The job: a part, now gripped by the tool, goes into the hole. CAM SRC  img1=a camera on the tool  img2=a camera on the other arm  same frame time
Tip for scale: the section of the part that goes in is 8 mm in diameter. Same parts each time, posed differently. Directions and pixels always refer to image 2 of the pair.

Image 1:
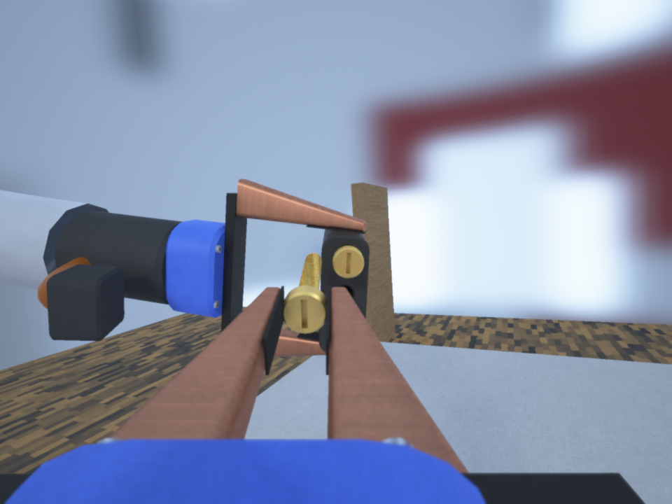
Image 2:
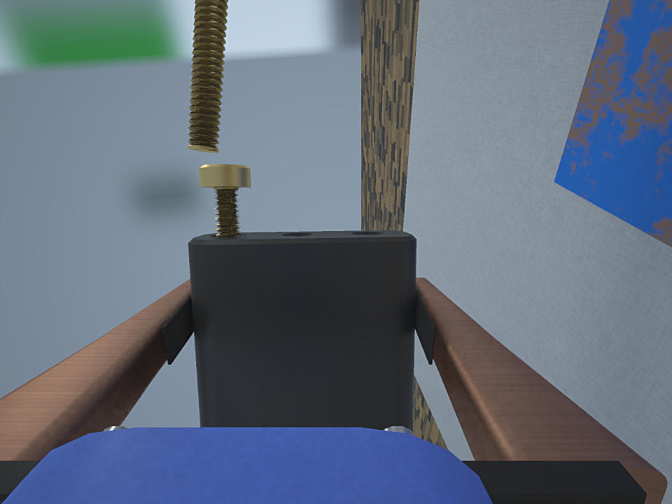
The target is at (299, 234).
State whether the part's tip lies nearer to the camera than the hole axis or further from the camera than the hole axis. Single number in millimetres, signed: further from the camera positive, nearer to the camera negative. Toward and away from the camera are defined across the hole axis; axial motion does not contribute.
-12.9

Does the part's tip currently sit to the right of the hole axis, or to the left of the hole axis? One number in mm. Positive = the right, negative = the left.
-25.8

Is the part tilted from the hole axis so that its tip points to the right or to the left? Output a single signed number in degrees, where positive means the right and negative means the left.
-7

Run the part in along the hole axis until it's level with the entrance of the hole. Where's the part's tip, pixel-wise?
(208, 241)

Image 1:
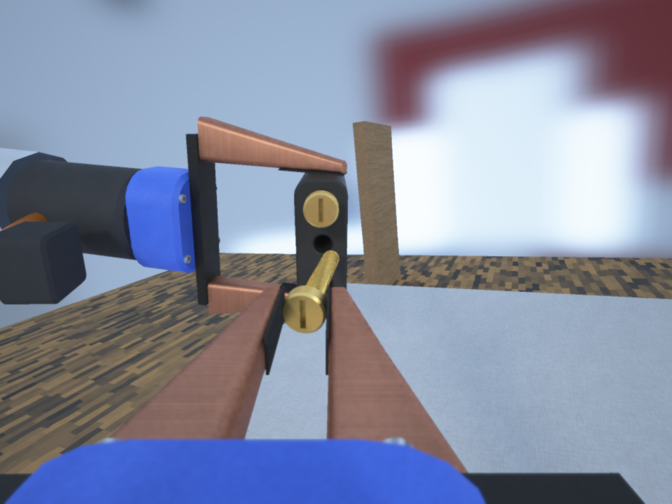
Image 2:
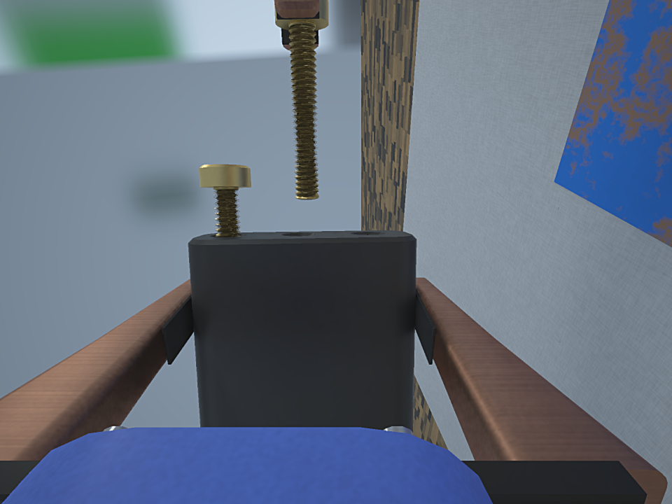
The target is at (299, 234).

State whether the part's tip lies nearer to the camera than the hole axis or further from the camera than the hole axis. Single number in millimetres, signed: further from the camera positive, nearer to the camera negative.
4.1

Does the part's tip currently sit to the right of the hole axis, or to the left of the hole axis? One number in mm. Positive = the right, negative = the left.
2.9

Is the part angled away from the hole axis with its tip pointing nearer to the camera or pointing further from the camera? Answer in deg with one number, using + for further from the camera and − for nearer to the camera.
9

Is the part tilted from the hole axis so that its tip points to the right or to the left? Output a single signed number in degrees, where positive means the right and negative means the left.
1

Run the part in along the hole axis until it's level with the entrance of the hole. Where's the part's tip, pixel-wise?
(308, 233)

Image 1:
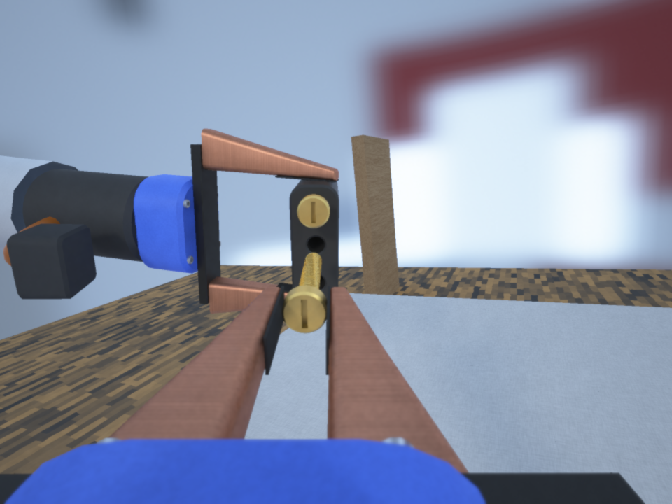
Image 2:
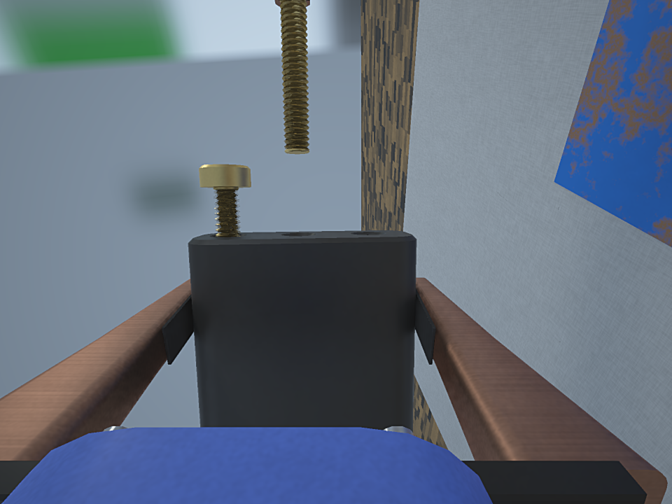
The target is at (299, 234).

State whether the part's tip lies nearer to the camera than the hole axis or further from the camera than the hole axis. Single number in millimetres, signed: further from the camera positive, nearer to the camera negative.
0.0

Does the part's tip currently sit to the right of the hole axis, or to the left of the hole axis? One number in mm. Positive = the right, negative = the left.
0.0

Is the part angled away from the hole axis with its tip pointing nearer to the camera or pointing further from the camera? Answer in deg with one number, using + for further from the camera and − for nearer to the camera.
0

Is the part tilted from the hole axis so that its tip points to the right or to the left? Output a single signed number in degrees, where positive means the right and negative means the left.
0

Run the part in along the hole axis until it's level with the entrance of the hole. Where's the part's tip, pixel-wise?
(299, 234)
